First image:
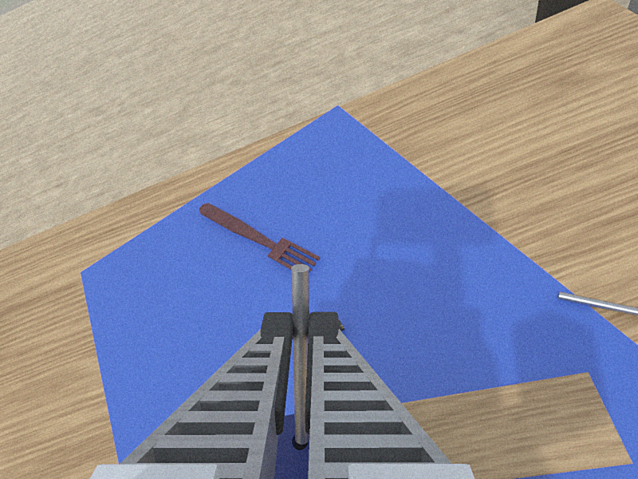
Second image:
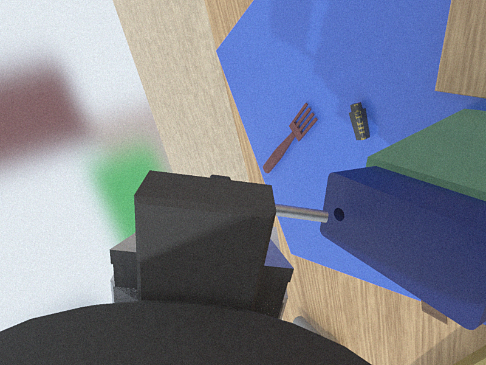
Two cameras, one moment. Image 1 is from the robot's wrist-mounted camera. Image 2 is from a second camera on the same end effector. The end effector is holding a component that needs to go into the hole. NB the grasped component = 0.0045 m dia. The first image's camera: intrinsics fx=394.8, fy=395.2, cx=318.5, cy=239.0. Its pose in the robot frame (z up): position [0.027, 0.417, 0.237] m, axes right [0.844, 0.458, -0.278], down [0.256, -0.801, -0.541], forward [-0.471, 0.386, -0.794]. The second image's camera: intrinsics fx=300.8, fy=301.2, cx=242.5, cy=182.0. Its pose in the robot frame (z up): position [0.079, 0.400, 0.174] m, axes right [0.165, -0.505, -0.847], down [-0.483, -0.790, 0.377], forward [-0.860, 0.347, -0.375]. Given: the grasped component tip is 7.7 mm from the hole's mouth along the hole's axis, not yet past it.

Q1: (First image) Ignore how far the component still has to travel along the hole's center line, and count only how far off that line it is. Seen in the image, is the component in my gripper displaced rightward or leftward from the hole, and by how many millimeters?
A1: Rightward, 1.0 mm
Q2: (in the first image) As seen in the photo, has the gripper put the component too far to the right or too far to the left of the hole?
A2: It has put it too far to the right.
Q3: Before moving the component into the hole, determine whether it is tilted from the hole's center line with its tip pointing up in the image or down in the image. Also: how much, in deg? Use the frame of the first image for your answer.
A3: Down, 30°
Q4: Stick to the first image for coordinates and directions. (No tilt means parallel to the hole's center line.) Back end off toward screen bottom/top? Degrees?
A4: Toward screen top, 30°
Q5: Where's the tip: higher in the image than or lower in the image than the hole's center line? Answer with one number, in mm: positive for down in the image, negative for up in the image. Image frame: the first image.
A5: 0.5
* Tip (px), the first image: x=302, y=438
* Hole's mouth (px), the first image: x=300, y=441
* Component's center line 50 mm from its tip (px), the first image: x=300, y=296
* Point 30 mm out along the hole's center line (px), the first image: x=294, y=418
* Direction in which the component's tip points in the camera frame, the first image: [-0.01, 0.92, 0.39]
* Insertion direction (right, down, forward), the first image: [0.01, 0.60, 0.80]
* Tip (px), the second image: x=326, y=216
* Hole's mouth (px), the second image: x=339, y=214
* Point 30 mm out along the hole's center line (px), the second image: x=276, y=230
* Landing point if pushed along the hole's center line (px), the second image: x=340, y=213
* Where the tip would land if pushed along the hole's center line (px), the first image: x=303, y=442
